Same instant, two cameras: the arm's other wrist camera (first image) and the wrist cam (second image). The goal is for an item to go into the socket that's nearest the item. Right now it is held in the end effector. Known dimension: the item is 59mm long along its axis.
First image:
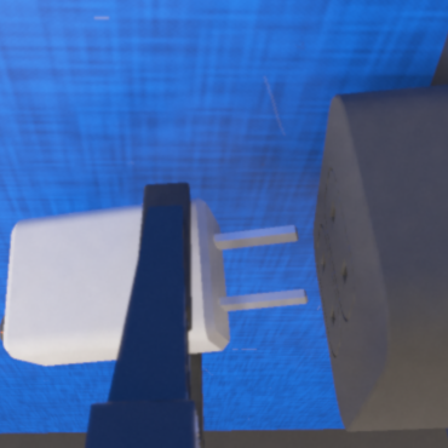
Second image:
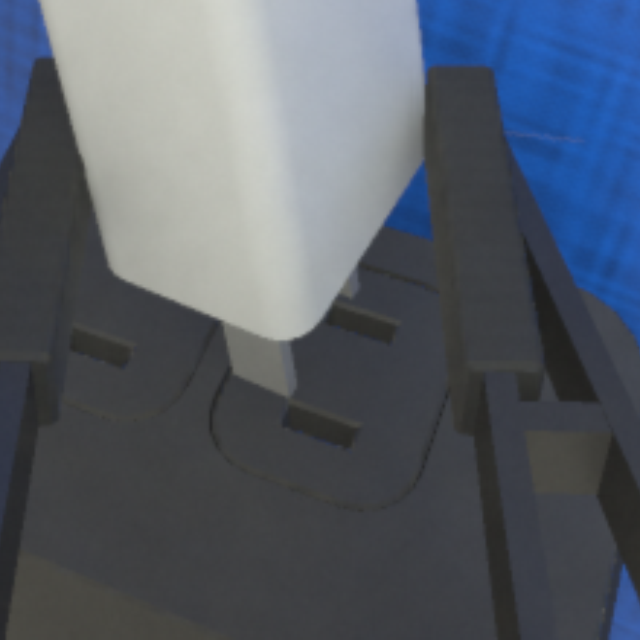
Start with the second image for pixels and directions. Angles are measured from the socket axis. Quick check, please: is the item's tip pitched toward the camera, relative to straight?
Yes
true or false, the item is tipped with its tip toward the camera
true
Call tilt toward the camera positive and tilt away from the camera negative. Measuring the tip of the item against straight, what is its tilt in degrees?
+3°
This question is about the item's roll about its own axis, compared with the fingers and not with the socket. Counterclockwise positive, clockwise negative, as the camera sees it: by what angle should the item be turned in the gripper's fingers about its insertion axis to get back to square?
30°
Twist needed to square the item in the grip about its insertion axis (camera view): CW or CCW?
CCW
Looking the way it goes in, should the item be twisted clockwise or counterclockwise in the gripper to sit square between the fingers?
It should be twisted counterclockwise in the gripper.
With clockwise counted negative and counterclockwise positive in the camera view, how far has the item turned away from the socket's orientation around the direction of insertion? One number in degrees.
-8°
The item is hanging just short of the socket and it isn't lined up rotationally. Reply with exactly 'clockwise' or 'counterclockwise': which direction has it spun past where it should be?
clockwise
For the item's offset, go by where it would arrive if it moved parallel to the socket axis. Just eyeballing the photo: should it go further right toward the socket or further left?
It should go further right.
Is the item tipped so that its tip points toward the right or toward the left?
Its tip points toward the right.
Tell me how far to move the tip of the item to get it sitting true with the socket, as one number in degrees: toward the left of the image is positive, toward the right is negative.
6°
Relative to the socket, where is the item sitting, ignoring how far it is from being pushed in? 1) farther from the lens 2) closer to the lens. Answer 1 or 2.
2
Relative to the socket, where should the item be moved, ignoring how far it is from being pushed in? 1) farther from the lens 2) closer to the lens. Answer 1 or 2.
1
